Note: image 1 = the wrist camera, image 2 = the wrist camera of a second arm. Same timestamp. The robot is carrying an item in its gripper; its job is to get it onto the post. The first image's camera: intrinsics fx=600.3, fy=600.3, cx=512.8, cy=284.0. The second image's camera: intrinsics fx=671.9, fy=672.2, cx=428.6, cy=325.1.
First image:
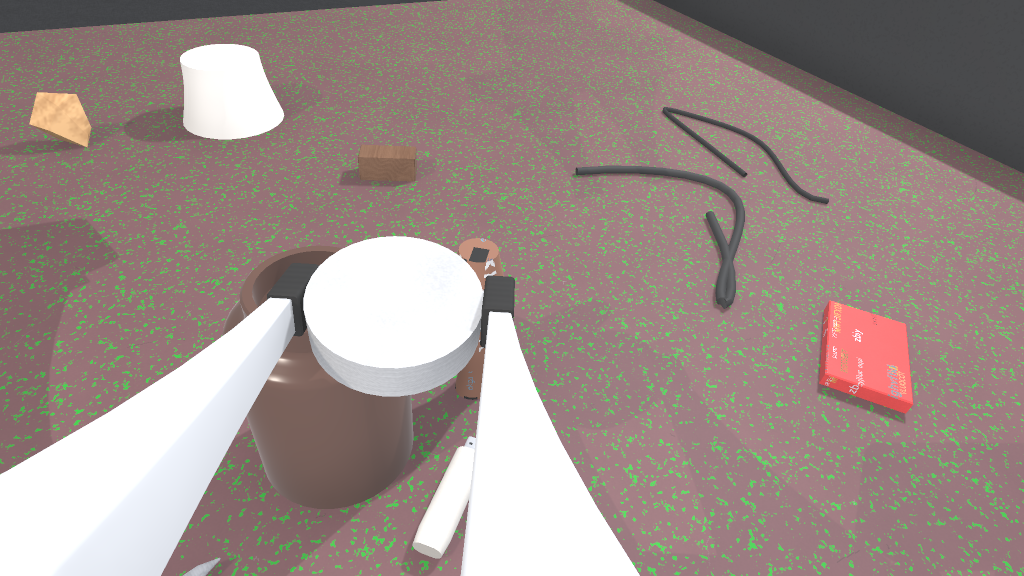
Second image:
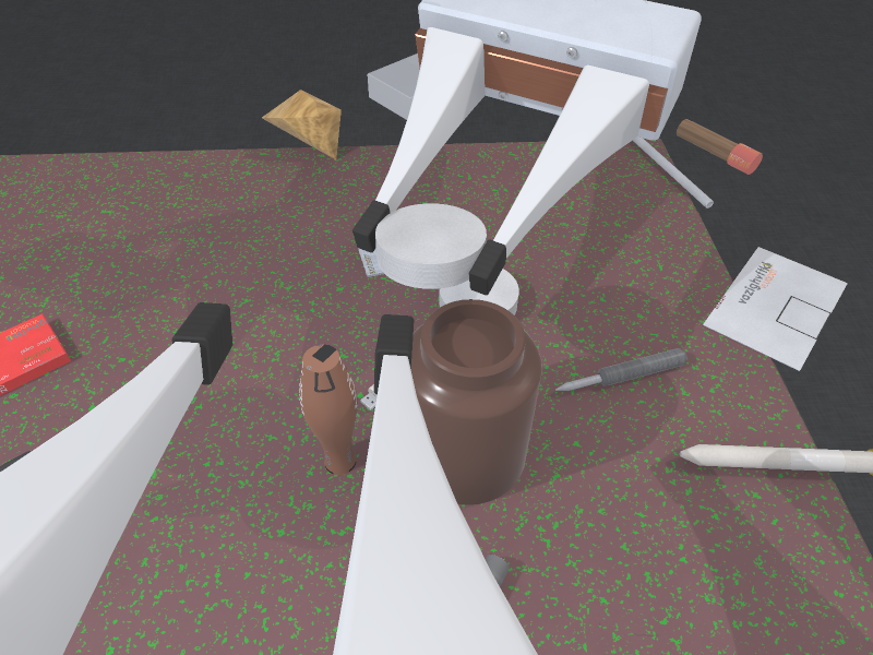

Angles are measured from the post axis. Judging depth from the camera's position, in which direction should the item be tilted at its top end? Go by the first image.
Away from the camera's position
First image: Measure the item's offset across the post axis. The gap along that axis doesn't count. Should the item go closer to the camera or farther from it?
Farther
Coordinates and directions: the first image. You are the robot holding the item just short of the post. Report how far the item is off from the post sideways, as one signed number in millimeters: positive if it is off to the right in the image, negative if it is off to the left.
+22.5 mm
